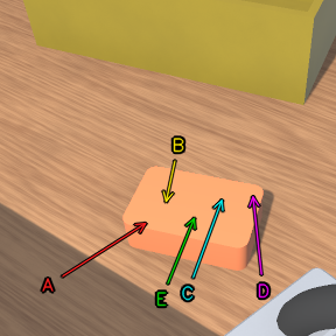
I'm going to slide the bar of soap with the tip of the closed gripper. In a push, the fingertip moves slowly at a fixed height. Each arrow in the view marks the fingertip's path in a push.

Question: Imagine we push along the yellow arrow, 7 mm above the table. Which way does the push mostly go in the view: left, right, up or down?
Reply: down

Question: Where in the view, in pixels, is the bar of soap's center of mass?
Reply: [195, 216]

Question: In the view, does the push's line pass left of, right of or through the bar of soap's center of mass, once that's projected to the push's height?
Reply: Left of it

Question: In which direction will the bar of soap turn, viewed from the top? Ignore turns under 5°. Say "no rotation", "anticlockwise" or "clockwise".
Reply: anticlockwise
